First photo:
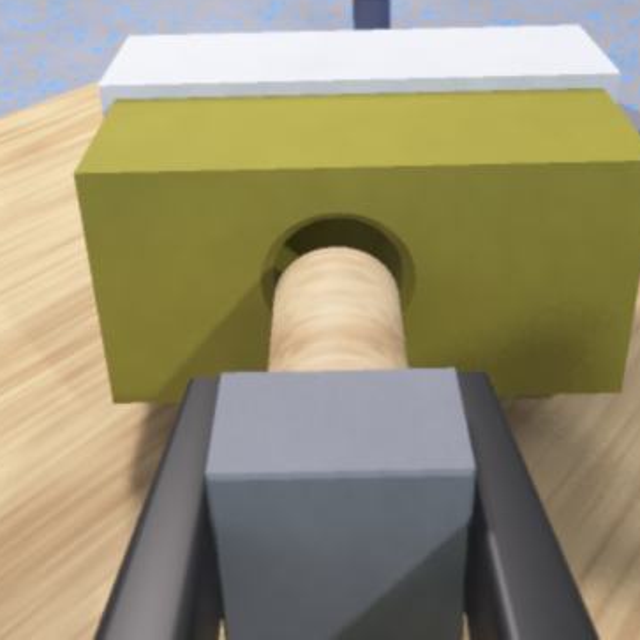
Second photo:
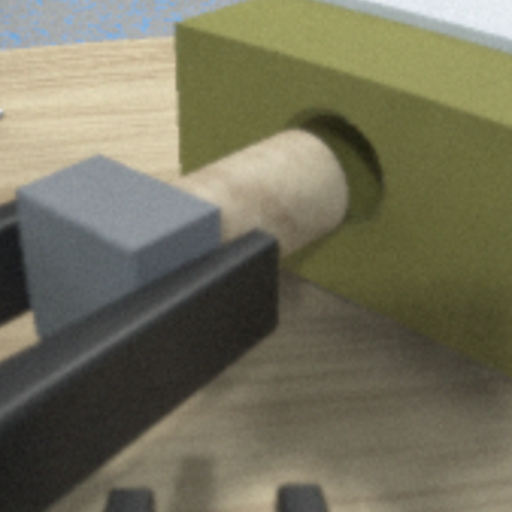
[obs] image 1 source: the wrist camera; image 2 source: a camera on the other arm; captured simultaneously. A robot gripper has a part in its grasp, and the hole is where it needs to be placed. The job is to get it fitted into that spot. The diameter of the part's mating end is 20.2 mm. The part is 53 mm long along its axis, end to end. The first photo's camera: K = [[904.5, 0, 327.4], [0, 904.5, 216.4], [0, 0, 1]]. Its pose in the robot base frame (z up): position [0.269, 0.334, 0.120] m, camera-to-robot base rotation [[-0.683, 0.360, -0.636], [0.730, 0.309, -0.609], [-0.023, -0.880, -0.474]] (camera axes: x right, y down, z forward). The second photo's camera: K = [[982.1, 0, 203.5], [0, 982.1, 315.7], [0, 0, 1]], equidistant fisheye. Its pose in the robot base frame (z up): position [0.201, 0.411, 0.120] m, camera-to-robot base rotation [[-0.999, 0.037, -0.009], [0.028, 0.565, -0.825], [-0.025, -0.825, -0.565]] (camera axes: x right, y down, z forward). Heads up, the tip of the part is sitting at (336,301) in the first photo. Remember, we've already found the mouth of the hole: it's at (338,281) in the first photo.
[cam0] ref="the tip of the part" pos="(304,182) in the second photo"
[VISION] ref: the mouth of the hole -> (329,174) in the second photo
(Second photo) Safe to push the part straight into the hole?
Yes. It's lined up and straight, so guide it straight in.
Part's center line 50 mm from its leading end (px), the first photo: (341,545)
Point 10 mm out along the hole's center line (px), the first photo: (339,314)
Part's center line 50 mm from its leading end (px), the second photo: (94,290)
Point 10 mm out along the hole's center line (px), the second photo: (295,191)
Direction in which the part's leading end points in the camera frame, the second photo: [0.71, -0.41, 0.57]
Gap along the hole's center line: 7.0 mm
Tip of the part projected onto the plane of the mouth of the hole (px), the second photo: (328,170)
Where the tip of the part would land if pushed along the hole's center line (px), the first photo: (336,278)
